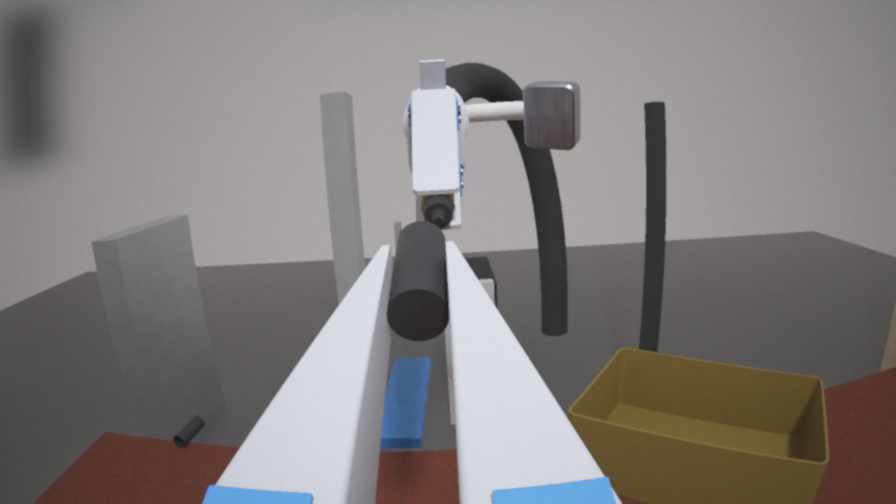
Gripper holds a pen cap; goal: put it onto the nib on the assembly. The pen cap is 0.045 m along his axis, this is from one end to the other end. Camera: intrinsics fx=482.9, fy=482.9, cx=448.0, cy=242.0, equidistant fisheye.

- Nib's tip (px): (438, 222)
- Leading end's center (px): (421, 242)
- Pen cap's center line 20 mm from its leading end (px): (420, 270)
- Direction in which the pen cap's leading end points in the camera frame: [-0.03, -0.43, 0.90]
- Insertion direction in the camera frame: [-0.03, -0.43, 0.90]
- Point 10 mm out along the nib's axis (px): (438, 233)
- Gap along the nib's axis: 11.6 mm
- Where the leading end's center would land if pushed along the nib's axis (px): (422, 229)

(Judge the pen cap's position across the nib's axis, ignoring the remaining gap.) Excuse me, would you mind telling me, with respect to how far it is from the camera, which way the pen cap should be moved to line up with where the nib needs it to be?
Nearer the camera

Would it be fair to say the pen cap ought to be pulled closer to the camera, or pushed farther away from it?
pulled
